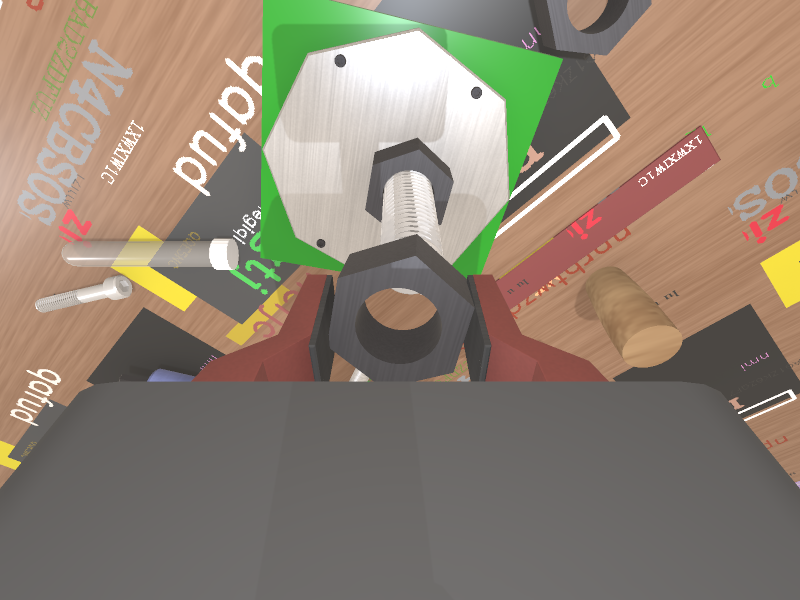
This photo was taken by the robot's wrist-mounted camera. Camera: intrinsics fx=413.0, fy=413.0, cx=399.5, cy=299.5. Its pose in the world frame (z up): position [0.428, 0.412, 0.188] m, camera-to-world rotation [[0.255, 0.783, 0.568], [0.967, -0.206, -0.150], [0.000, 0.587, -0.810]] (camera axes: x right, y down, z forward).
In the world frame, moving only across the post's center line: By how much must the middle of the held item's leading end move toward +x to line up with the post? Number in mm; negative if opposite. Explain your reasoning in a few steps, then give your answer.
Move to the right ≈ 2.9 mm, along [0.23, 0.97, 0.00]
Move further from the camera ≈ -3.0 mm, along [0.97, -0.23, 0.00]
x: 2.9 × 0.23 + -3.0 × 0.97 = -2.2 mm
So: -2.2
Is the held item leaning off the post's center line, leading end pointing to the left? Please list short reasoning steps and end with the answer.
Leading end at (401, 297)
10 mm back along its center line: (399, 314)
If it were straight, that would be at (402, 320)
The difference has a component of 1.9 px to the left
At about 3.94 px/mm, that's 1.9 / 3.94 = 0.5 mm
Its tail end leans asin(0.5 / 10) = 3° that way, so its leading end points to the right
So: No
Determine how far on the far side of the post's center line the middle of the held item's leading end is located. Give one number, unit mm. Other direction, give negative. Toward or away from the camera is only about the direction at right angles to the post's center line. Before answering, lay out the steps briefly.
Leading end at (401, 297), post at (411, 268)
Gap along the axis ≈ 10.1 mm
Pushed straight on, it lands at (401, 277)
Its miss has a component of 8.8 px further from the camera
Scale that way ≈ 2.9 px/mm
Offset = 8.8 / 2.9 = 3.0 mm
So: 3.0
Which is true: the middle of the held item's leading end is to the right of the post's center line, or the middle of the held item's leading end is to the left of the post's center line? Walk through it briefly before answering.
Leading end at (401, 297), post at (411, 268)
Gap along the axis ≈ 10.1 mm
Pushed straight on, it lands at (401, 277)
Its miss has a component of 10.1 px to the left
Scale that way ≈ 3.42 px/mm
Offset = 10.1 / 3.42 = 3.0 mm
So: Left
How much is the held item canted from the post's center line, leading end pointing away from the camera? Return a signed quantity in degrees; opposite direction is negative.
11
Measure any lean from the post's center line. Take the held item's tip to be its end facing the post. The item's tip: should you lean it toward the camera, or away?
toward
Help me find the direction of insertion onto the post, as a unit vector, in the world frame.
[0.00, 0.00, -1.00]
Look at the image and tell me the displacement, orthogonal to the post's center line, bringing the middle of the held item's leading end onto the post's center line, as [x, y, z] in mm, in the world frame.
[-2.3, 3.5, 0.0]
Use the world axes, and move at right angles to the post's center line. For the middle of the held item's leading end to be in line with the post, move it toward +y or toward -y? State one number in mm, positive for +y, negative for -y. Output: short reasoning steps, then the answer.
Move to the right ≈ 2.9 mm, along [0.23, 0.97, 0.00]
Move further from the camera ≈ -3.0 mm, along [0.97, -0.23, 0.00]
y: 2.9 × 0.97 + -3.0 × -0.23 = 3.5 mm
So: 3.5
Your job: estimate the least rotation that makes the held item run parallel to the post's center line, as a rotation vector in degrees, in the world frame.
[0, 11, 0]
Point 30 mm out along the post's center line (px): (414, 336)
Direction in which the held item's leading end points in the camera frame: [0.05, -0.43, 0.90]
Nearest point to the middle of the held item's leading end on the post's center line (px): (412, 287)
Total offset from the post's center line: 4.2 mm
